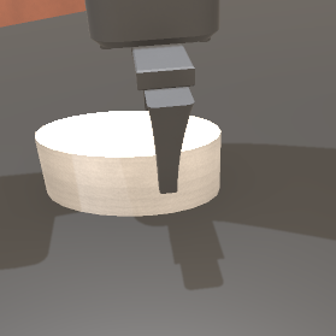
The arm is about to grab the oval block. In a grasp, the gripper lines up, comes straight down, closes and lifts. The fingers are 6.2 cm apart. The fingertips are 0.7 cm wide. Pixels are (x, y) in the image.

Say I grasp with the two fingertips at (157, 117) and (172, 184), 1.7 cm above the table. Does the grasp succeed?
Yes
